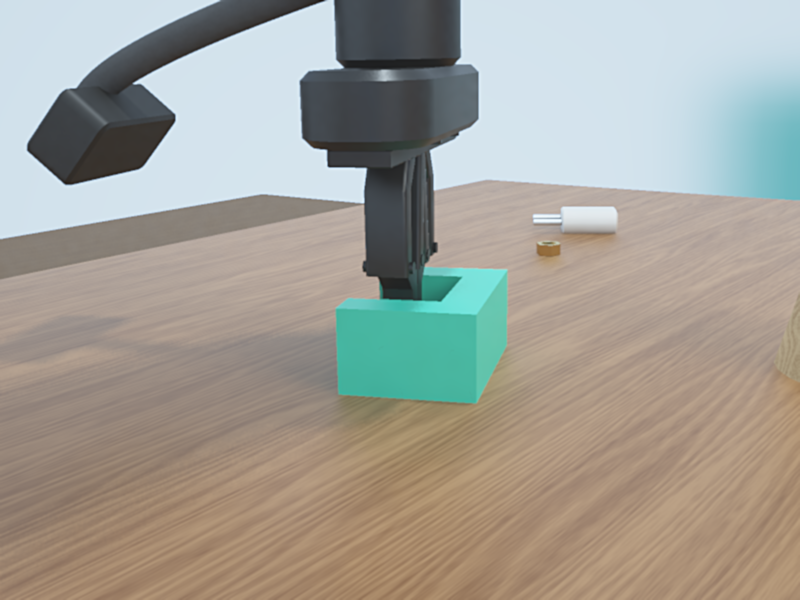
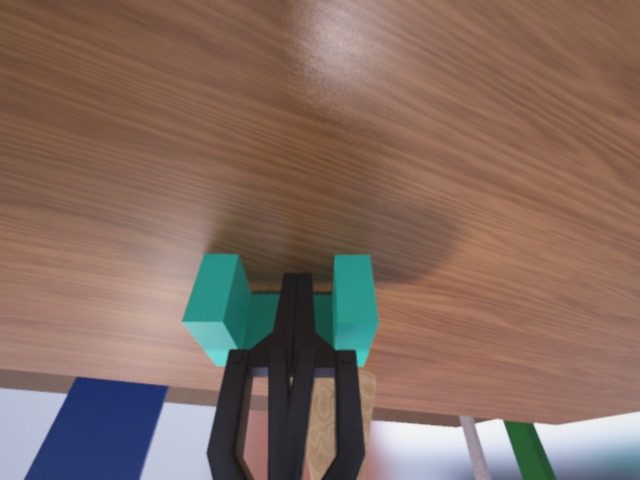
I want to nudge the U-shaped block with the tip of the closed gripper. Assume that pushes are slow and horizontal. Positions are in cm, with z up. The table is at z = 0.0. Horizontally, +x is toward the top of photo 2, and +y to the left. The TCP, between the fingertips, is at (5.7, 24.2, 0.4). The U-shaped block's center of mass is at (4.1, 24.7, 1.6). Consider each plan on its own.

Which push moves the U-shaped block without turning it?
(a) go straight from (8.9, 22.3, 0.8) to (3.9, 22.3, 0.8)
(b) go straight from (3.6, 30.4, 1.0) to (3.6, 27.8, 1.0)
(b)

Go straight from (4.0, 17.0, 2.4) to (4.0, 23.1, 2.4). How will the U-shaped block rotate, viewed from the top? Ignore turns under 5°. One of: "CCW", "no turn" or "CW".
no turn

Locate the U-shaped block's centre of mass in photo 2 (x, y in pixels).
(289, 318)
